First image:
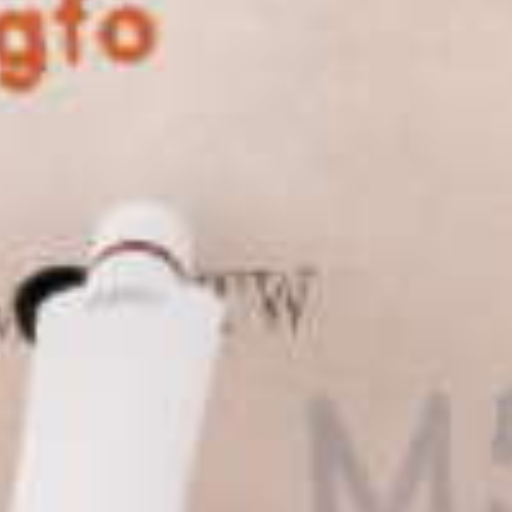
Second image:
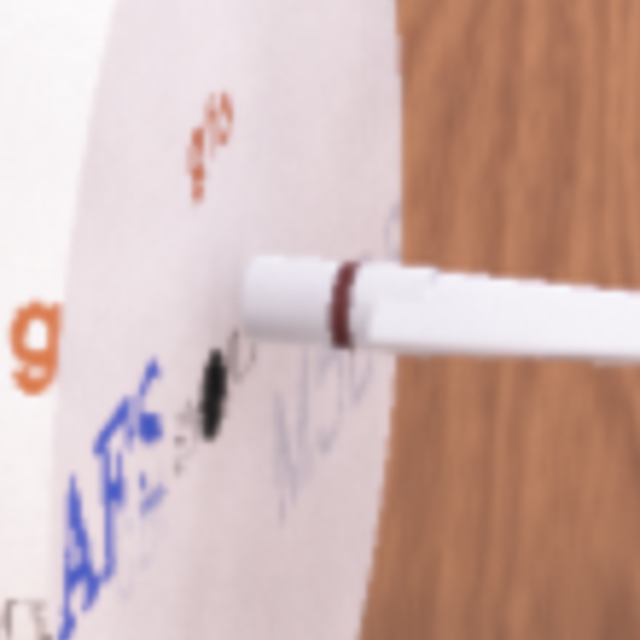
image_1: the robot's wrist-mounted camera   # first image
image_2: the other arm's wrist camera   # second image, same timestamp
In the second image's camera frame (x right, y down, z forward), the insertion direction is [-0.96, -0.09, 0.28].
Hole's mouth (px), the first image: (65, 312)
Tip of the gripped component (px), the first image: (143, 245)
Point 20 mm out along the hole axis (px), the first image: (28, 469)
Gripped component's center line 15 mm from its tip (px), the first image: (124, 355)
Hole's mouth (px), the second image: (213, 396)
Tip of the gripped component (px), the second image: (253, 298)
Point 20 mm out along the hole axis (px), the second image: (505, 420)
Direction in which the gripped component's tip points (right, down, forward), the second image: [-0.96, -0.09, 0.28]
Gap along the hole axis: 1.5 mm
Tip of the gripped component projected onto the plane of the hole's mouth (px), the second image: (232, 297)
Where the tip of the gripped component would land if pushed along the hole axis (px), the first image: (145, 235)
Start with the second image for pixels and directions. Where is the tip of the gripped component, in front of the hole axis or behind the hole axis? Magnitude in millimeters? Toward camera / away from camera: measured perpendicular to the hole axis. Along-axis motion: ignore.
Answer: 2.7 mm behind
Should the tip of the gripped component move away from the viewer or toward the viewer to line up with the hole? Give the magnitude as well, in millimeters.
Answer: 2.7 mm toward
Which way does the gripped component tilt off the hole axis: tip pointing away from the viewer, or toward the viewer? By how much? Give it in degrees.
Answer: 0 deg
